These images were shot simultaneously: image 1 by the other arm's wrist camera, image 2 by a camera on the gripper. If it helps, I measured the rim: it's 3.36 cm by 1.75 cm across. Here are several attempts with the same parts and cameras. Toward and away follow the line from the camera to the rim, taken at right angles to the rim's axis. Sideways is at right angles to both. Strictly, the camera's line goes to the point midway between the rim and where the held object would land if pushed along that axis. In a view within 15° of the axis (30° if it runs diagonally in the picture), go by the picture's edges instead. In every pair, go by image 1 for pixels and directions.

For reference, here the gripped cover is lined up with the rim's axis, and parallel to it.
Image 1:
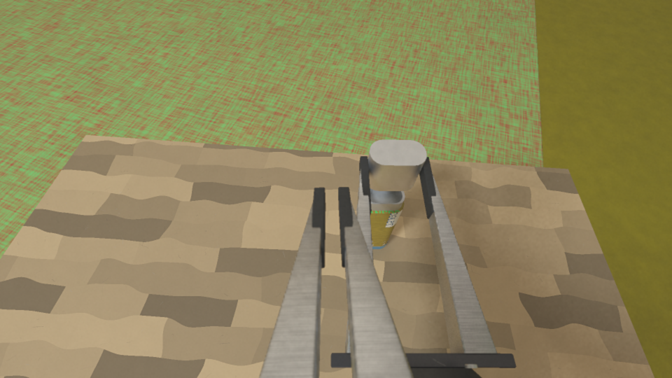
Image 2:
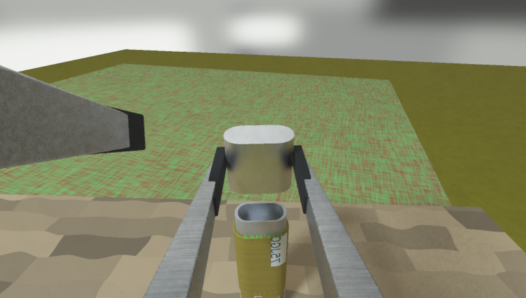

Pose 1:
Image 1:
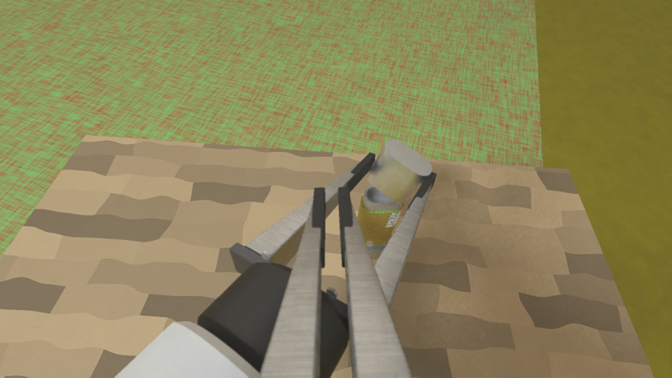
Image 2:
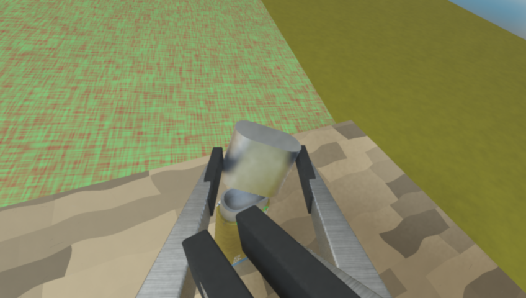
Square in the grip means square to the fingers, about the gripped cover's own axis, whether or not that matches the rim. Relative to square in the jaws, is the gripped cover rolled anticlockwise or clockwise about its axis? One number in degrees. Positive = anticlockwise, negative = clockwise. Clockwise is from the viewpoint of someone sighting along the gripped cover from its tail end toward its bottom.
-0.2
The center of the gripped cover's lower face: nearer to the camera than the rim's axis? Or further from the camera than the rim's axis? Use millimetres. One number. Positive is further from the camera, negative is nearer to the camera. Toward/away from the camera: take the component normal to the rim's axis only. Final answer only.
-0.1
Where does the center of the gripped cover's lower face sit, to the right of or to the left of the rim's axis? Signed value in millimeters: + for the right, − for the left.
+0.3
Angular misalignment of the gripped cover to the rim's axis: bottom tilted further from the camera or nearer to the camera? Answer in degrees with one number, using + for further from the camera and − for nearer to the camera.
-13.5
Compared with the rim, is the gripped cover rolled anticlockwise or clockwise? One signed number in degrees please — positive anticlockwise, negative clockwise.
-34.4

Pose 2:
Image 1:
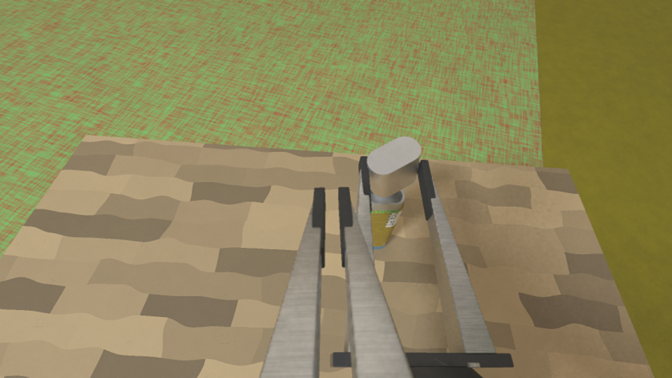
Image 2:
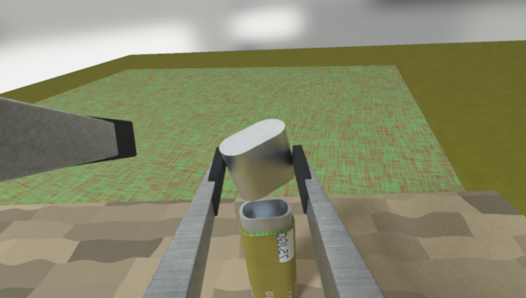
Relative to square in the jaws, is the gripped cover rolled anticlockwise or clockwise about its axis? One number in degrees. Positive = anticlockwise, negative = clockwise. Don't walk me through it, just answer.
+27.9
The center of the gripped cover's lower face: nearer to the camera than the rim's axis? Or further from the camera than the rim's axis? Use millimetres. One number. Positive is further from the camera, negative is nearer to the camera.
+1.7
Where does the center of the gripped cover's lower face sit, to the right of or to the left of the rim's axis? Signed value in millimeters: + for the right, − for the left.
+2.6
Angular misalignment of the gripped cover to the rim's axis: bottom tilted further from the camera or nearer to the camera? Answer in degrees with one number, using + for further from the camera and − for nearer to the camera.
+5.4
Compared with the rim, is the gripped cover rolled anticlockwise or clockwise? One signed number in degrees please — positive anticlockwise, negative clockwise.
+27.6

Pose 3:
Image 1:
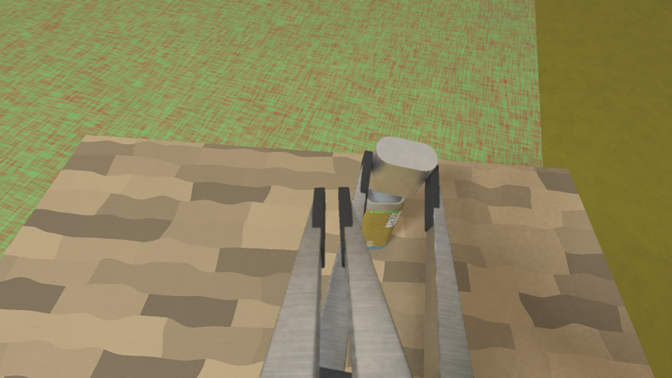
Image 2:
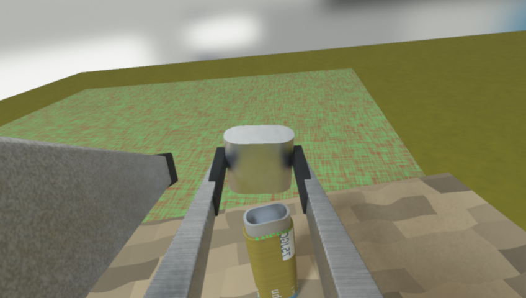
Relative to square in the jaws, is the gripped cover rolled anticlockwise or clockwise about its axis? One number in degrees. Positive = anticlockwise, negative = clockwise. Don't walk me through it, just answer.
0.0
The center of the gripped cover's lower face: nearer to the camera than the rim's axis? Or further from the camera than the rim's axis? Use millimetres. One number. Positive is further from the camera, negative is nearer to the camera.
-11.7
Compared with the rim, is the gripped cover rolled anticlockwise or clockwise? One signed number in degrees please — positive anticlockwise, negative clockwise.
-9.2
